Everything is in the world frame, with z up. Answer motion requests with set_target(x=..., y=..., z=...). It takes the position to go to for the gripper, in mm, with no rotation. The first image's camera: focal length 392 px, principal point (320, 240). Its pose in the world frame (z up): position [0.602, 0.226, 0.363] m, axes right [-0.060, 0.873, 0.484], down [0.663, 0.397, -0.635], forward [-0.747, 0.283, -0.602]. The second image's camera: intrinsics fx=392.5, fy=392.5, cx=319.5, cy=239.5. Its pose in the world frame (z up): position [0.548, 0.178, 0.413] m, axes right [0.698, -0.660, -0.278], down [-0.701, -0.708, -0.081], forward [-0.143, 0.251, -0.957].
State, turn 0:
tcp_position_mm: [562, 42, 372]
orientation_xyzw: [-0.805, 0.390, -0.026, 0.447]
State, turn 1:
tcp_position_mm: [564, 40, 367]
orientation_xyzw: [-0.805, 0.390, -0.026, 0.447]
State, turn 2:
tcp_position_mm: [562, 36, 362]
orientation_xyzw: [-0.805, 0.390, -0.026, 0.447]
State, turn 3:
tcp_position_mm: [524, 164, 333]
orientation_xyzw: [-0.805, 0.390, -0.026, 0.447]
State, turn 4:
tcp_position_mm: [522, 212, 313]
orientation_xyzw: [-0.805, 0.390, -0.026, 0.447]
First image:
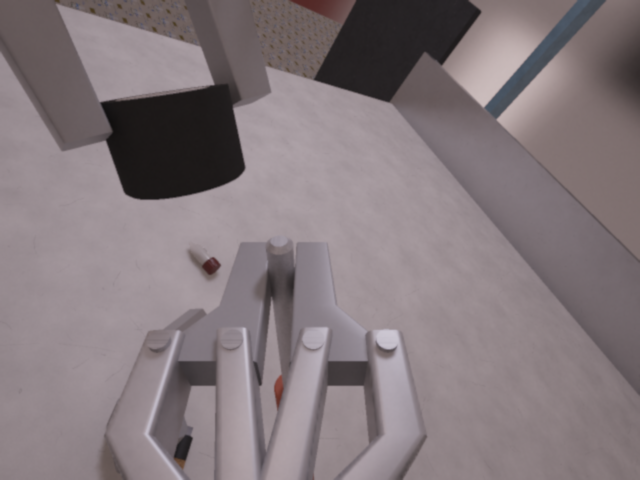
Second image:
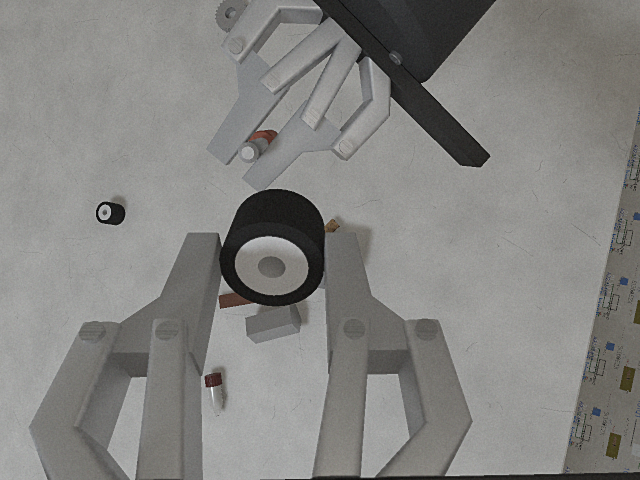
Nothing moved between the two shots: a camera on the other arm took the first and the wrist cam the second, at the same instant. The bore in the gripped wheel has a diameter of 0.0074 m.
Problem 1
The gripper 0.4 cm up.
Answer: set_target(x=522, y=212, z=317)
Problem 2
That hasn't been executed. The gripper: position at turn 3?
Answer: [524, 164, 333]
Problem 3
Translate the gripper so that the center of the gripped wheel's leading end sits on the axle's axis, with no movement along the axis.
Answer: set_target(x=531, y=232, z=324)
